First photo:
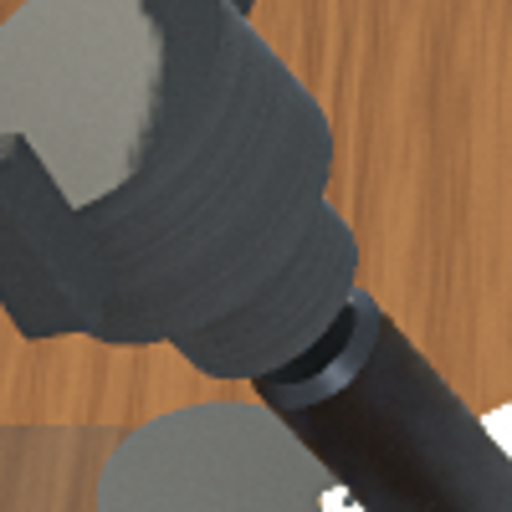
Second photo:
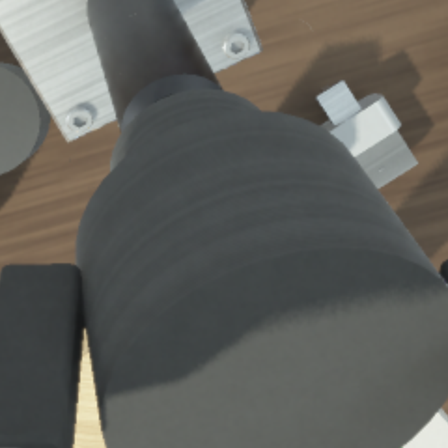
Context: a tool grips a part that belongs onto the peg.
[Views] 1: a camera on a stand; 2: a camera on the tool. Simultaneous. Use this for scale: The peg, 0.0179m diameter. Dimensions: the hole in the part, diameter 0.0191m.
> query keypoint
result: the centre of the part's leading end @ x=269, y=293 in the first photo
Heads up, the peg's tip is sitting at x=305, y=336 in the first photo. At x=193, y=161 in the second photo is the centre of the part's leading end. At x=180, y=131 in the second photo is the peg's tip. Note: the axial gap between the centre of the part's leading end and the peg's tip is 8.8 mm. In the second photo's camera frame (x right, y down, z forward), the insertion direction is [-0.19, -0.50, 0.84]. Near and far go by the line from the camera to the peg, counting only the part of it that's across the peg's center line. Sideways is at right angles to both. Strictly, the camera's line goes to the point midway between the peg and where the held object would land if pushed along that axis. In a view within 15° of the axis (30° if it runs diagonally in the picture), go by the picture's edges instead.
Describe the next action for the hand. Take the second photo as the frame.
It's lined up and straight, so push it straight on.
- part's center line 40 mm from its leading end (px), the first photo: x=85, y=92
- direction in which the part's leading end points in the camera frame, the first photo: [0.50, 0.64, 0.58]
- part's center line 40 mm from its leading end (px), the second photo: x=284, y=383
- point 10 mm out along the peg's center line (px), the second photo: x=195, y=167
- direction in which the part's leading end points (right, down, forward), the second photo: [-0.18, -0.51, 0.84]
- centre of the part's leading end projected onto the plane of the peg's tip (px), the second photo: x=180, y=130
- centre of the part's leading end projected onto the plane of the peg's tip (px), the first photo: x=306, y=335
